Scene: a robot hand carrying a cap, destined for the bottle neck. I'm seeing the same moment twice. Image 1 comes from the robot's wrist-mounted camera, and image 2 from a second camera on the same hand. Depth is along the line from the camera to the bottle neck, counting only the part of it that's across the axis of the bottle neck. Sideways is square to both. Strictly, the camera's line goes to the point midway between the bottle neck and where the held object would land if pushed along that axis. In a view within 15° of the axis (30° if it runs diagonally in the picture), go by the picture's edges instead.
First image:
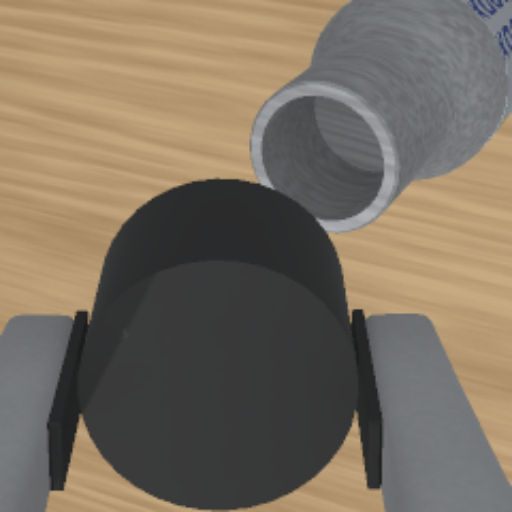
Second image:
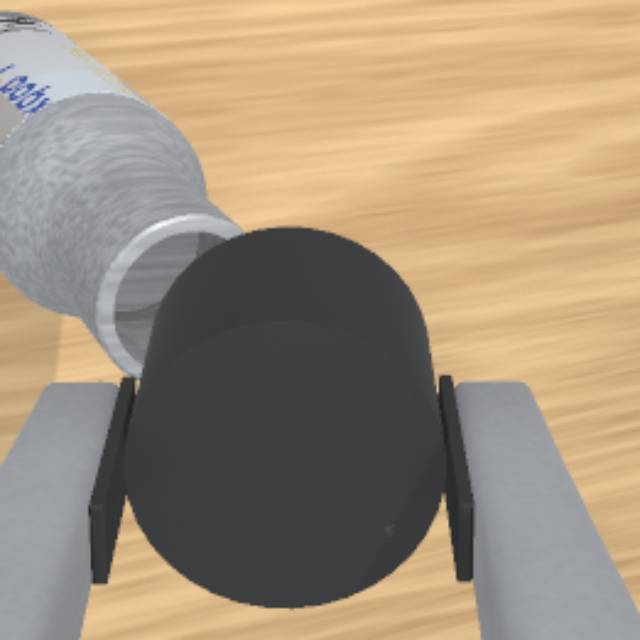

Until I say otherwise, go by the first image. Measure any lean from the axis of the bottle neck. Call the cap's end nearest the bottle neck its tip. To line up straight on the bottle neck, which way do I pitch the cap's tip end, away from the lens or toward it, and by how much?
Toward the lens, 18°
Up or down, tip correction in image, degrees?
Down 18°
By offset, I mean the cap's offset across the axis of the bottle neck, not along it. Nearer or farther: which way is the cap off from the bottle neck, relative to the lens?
Farther
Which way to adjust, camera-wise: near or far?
Near.
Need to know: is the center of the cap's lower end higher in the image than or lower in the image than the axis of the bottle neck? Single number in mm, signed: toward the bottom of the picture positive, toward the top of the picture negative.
+3.0
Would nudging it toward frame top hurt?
No
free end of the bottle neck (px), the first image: [321, 158]
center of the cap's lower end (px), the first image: [222, 290]
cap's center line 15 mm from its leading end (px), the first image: [219, 369]
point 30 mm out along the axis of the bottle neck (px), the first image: [201, 266]
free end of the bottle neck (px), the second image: [185, 302]
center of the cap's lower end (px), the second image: [289, 355]
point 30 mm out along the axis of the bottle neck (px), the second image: [310, 437]
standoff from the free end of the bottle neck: 24.8 mm
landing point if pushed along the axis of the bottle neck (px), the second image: [188, 254]
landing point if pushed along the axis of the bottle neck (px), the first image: [317, 199]
